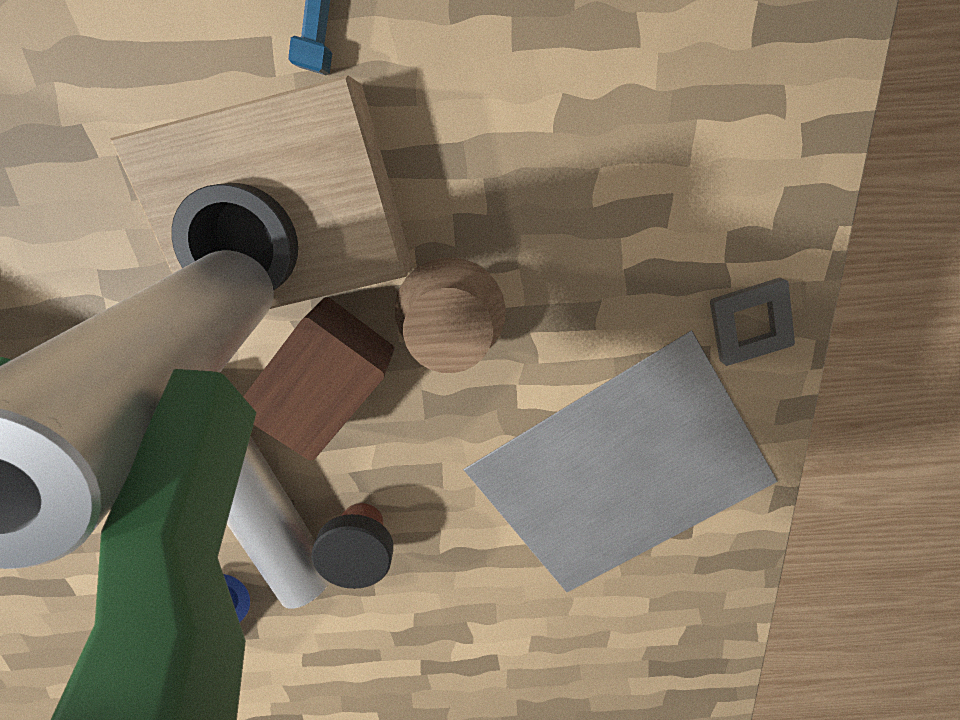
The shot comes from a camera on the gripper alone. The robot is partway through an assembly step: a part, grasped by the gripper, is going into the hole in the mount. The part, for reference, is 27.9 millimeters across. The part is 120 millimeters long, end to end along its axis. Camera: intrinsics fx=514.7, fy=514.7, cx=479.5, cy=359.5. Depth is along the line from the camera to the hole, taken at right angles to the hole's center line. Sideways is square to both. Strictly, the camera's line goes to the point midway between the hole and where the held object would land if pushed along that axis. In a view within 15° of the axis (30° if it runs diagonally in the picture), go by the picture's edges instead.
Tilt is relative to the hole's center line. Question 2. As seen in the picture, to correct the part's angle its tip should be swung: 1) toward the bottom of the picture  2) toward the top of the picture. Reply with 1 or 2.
1

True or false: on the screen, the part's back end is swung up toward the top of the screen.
False

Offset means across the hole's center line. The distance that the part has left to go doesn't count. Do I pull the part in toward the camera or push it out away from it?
Pull it in toward the camera, 8 mm.

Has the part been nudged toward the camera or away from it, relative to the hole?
Away from it

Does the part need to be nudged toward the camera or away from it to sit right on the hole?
Toward it

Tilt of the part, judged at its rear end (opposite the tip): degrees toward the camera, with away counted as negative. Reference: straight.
7°

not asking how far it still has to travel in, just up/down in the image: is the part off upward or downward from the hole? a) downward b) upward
a
